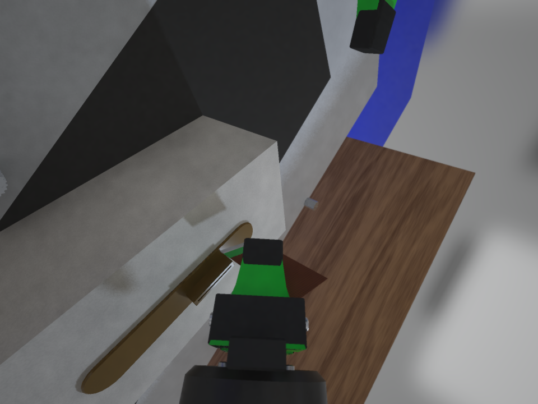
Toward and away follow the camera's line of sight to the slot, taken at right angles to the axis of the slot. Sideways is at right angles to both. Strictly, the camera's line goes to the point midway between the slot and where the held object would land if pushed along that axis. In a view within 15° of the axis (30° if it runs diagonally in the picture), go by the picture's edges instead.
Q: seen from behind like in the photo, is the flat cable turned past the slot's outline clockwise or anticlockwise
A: clockwise

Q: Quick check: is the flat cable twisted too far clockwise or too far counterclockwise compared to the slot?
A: clockwise

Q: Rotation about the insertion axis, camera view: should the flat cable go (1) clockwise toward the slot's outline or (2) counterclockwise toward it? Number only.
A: 2

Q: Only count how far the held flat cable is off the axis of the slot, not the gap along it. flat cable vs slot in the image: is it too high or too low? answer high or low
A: high

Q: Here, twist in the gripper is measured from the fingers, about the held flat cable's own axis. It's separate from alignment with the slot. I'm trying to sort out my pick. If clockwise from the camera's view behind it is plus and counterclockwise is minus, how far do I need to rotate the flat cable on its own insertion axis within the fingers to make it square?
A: -30.4°

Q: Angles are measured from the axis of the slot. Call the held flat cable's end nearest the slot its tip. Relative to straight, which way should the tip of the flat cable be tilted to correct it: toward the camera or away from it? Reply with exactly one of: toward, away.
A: toward

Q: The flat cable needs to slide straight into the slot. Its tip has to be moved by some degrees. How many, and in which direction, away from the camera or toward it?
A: 12.7 degrees, toward the camera.

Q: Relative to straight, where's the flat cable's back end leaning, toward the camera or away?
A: It's leaning toward the camera.
